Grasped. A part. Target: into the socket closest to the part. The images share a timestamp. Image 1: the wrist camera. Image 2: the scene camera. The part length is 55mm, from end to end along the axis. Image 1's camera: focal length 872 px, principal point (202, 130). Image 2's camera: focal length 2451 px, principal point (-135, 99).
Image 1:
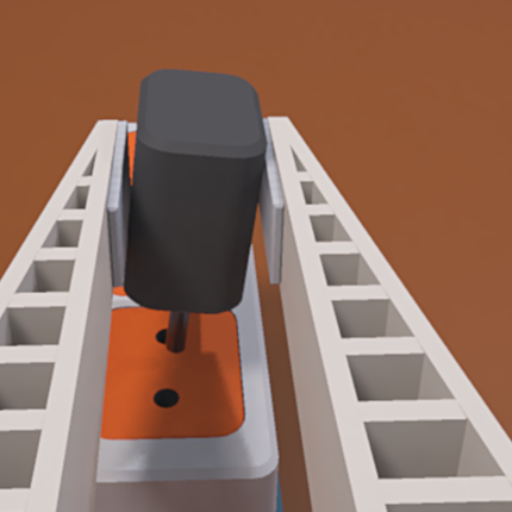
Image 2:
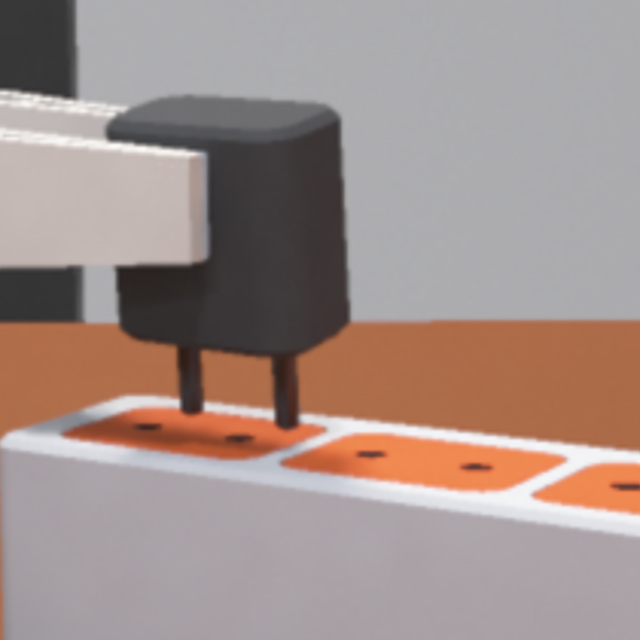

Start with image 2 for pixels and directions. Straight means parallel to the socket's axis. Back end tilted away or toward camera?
toward
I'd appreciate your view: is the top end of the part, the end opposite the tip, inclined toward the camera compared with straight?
Yes
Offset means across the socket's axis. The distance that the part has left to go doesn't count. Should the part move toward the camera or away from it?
away
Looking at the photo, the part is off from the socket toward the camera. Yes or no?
Yes
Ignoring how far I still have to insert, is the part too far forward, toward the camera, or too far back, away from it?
It's too far forward.
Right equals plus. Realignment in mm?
-8 mm
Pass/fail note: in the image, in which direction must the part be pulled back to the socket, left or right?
Left
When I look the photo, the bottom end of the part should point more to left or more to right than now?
left
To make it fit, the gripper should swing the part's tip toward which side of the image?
Left
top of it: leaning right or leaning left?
left
